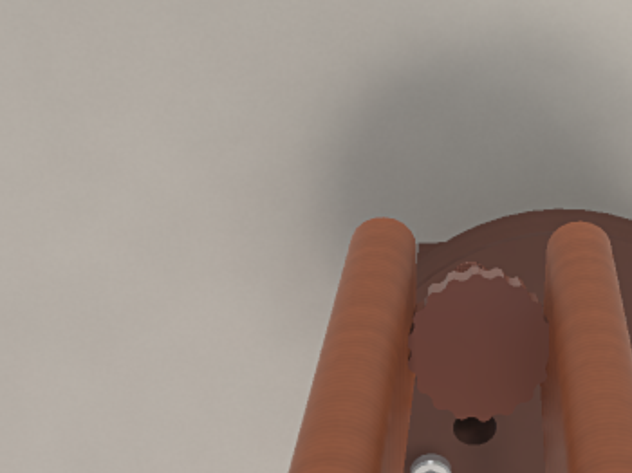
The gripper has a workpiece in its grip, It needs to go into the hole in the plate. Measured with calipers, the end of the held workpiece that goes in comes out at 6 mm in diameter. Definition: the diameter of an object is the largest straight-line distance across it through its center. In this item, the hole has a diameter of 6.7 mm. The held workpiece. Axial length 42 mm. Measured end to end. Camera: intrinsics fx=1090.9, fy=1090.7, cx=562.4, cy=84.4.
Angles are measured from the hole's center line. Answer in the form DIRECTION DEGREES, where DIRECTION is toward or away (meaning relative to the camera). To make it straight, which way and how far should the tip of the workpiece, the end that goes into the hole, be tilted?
toward 23

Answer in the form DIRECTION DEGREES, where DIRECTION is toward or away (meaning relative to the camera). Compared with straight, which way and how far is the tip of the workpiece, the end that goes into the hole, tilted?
away 23

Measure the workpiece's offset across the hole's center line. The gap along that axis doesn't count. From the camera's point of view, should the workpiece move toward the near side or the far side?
Toward the far side.
